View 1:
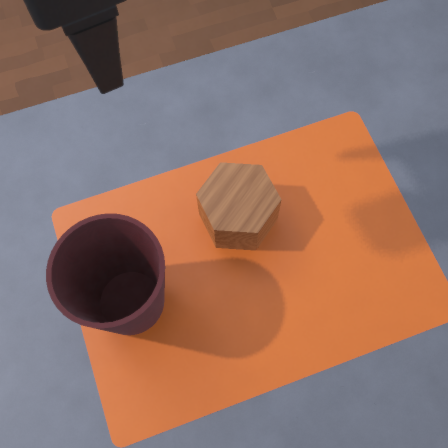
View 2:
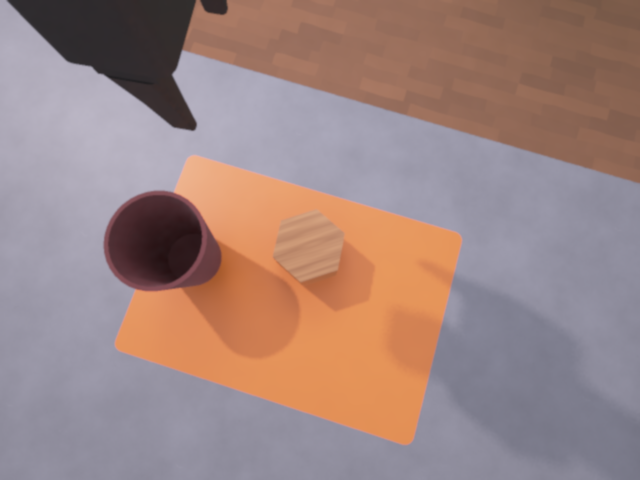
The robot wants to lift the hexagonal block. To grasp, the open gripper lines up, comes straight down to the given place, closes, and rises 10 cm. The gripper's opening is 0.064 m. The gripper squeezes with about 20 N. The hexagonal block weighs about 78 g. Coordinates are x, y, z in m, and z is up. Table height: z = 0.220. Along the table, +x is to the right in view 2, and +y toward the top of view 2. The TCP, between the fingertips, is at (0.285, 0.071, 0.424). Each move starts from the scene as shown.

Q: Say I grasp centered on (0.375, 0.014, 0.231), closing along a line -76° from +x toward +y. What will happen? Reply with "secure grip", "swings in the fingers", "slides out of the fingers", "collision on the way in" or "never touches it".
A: slides out of the fingers

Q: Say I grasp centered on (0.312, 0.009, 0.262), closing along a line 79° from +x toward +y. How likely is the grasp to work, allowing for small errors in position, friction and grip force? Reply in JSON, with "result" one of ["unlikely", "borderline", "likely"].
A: {"result": "borderline"}

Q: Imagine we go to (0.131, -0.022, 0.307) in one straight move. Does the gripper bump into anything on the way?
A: No.

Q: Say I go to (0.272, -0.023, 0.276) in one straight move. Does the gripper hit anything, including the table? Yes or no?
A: No
